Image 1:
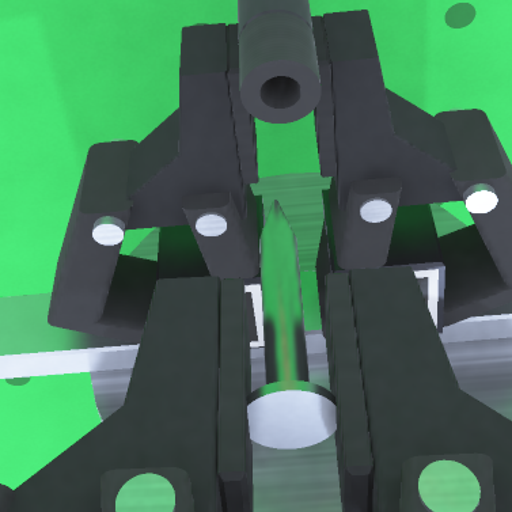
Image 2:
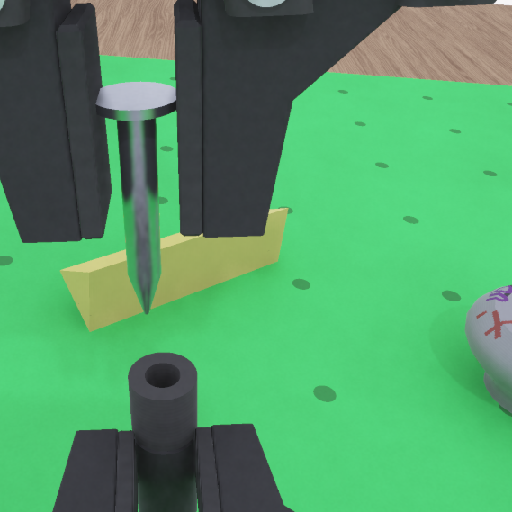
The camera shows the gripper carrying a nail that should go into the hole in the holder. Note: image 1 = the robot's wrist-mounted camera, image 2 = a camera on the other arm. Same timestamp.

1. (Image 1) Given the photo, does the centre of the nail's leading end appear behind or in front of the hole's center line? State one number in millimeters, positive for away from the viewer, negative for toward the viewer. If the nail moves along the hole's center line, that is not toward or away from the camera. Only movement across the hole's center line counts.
4.1
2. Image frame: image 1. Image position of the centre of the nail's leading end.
[275, 201]
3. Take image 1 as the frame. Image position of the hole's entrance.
[280, 92]
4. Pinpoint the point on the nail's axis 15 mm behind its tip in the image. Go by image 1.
[282, 308]
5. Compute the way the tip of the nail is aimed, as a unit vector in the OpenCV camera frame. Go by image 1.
[-0.02, -0.58, 0.81]
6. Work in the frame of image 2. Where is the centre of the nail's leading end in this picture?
[146, 312]
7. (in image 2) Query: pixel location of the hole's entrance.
[162, 375]
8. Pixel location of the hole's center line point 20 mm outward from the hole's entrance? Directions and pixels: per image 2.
[158, 256]
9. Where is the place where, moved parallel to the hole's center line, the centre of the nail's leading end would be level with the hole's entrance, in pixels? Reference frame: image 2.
[151, 396]
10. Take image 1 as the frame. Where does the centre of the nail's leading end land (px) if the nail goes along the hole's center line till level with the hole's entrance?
[269, 119]
